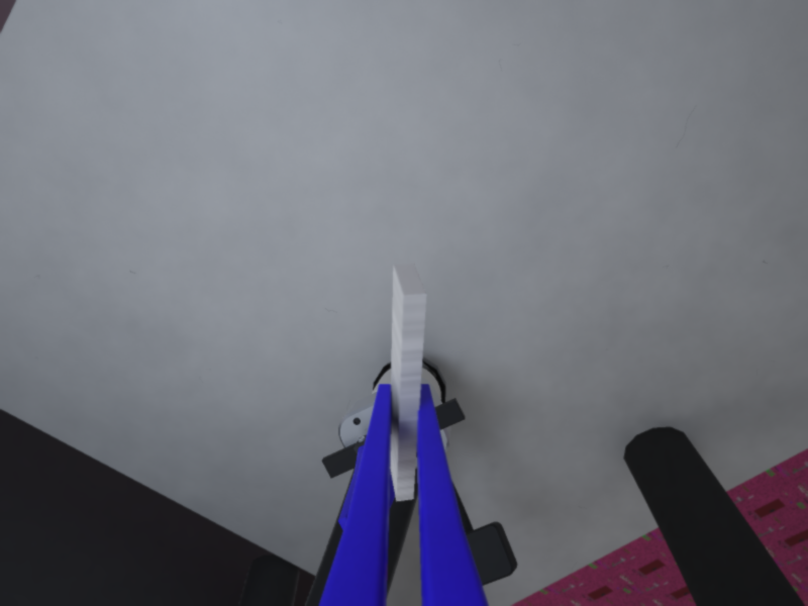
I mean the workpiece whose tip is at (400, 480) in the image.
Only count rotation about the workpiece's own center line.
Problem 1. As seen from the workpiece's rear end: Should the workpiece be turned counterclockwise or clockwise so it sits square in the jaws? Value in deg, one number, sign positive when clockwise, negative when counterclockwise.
10
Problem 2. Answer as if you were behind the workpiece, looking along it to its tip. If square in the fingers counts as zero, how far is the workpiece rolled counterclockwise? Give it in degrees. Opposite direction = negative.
10
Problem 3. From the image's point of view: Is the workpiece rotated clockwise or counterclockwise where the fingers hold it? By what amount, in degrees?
counterclockwise, 10°
